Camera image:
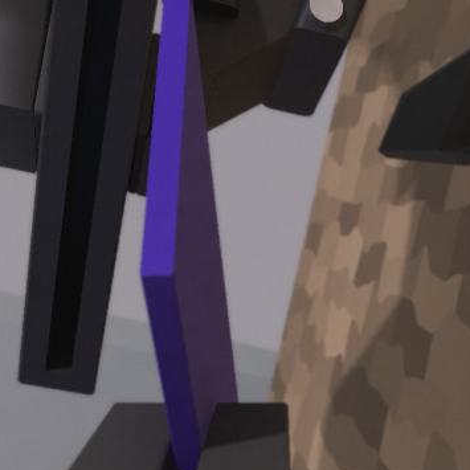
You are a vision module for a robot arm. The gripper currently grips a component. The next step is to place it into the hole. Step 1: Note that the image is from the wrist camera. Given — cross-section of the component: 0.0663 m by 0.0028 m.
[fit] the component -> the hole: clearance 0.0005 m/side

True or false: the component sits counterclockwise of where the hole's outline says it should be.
True.
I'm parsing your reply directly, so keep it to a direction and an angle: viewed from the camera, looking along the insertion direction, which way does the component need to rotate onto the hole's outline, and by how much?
clockwise 16°
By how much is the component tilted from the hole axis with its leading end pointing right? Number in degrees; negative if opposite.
-2
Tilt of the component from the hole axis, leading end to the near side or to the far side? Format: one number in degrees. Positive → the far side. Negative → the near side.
-4
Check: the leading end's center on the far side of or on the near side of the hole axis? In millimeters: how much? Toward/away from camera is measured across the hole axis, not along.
far side, 0.7 mm
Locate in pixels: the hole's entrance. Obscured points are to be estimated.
(81, 183)
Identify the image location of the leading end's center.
(207, 226)
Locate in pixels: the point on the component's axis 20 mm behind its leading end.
(203, 337)
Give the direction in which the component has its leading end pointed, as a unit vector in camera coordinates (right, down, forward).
[-0.06, -0.79, 0.61]
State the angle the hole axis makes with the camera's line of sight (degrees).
35 degrees
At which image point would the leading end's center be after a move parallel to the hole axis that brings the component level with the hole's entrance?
(209, 211)
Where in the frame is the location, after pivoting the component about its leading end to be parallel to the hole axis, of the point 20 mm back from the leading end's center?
(199, 327)
